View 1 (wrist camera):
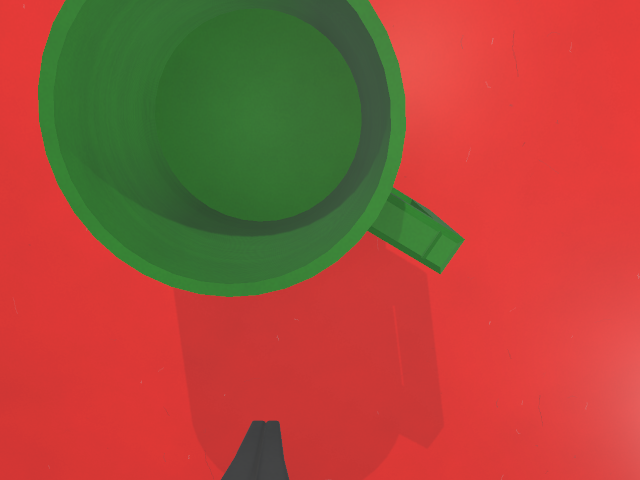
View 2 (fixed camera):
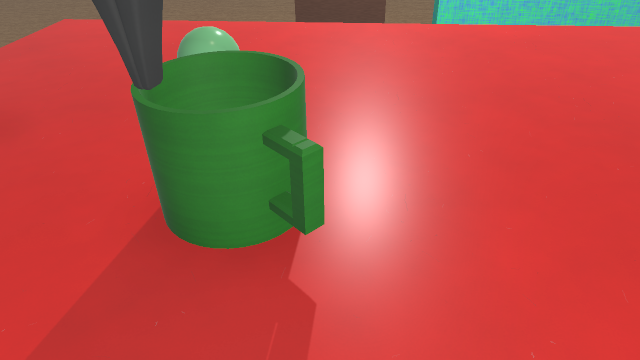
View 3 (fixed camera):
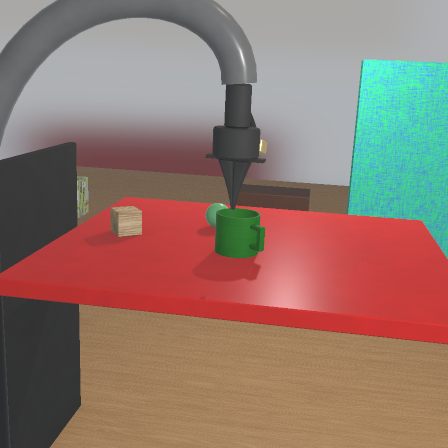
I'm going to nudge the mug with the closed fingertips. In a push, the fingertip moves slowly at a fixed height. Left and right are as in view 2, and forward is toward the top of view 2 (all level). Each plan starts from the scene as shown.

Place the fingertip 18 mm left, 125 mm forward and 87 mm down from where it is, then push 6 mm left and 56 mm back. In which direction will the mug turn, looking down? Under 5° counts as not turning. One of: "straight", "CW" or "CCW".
CCW

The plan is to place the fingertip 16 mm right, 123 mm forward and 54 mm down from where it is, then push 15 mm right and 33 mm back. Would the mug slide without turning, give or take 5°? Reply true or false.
false

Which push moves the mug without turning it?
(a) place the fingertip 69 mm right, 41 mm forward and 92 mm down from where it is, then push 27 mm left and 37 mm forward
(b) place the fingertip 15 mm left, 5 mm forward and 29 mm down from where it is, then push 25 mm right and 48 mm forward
(b)

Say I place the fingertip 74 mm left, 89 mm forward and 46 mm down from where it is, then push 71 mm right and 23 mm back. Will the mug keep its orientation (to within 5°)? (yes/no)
yes

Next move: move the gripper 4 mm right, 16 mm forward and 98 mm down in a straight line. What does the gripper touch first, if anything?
The mug
